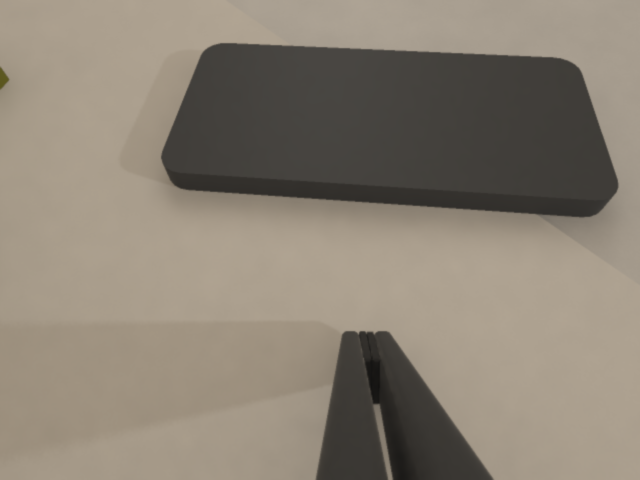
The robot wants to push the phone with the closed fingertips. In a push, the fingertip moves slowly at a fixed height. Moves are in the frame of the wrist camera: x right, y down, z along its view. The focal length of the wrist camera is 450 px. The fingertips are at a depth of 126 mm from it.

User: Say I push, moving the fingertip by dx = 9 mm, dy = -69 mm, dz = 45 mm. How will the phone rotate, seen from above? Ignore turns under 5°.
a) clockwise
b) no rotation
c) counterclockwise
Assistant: b

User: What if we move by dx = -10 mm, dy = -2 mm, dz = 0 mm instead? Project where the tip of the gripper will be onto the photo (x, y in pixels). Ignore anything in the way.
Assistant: (329, 342)

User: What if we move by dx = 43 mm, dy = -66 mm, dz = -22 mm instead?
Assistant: (559, 88)

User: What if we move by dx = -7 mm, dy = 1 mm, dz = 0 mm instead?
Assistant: (340, 352)

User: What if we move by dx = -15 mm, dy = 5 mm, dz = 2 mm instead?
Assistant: (311, 367)

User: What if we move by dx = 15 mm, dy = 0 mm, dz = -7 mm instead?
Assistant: (427, 357)

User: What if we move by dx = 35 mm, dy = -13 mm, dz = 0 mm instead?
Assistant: (490, 305)
